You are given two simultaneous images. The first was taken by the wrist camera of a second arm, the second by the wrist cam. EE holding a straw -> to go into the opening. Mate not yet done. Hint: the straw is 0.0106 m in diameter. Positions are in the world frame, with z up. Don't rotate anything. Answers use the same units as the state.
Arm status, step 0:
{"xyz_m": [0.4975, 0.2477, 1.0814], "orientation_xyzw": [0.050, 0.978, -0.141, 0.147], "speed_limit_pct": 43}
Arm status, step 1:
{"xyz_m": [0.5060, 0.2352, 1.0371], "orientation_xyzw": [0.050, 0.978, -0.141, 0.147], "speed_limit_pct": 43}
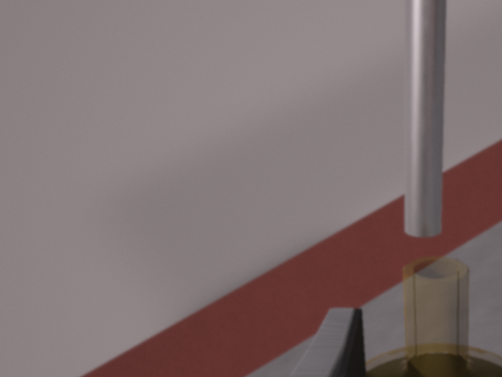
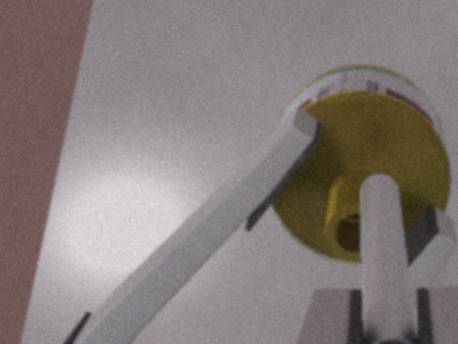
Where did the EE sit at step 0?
[0.4975, 0.2477, 1.0814]

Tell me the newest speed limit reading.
43%
